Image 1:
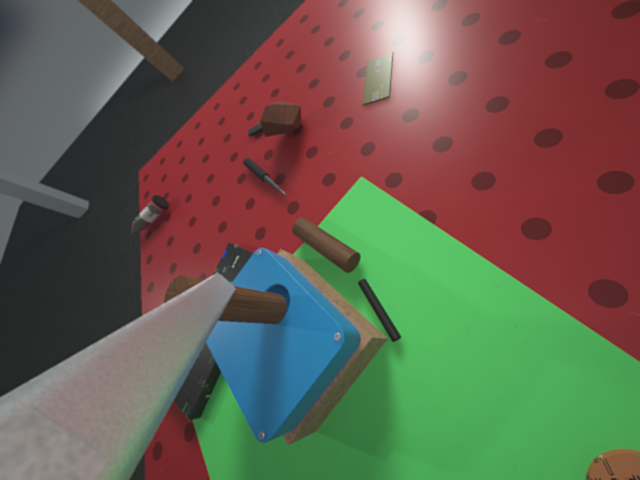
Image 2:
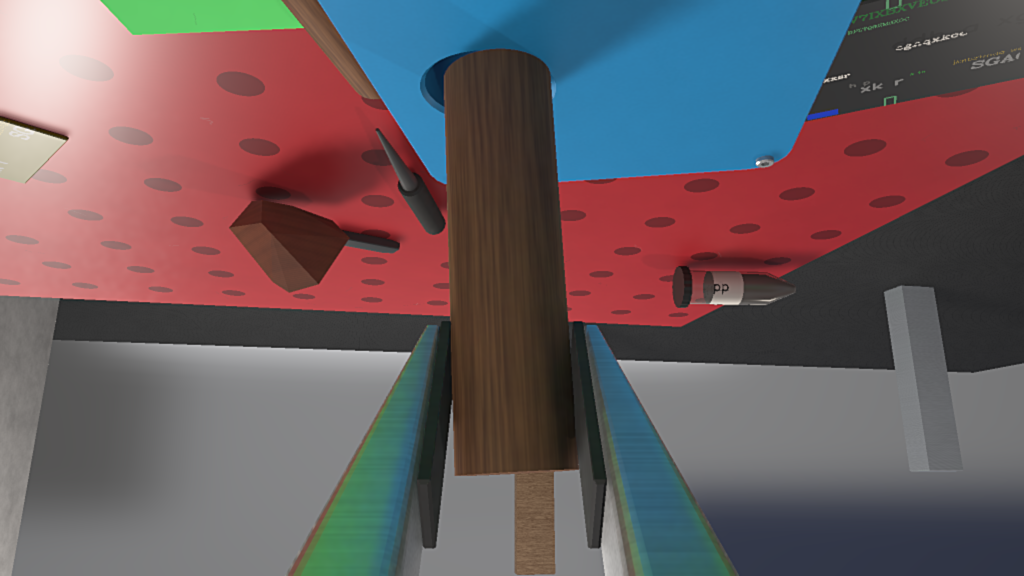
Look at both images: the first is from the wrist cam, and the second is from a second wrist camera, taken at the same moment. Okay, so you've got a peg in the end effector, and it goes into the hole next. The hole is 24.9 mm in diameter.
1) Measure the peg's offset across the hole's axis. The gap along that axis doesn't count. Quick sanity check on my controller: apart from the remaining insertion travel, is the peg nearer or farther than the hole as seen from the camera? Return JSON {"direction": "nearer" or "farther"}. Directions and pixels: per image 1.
{"direction": "nearer"}

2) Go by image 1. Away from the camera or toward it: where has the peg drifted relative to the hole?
Toward it

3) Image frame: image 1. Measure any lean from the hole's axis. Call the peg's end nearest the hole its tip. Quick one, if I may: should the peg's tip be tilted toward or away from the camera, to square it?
Away

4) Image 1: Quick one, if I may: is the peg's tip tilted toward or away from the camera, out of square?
Toward

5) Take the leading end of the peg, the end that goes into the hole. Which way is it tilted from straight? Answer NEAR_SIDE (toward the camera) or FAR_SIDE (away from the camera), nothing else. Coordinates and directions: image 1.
NEAR_SIDE

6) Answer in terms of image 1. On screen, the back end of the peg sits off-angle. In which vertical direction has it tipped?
Down

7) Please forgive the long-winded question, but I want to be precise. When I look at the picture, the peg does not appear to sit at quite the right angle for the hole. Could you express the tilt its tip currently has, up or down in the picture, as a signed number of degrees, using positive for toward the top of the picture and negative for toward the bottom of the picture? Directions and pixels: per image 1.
+2°

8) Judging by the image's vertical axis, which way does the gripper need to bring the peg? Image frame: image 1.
Up

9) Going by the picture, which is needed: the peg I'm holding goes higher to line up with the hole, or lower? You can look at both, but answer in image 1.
higher
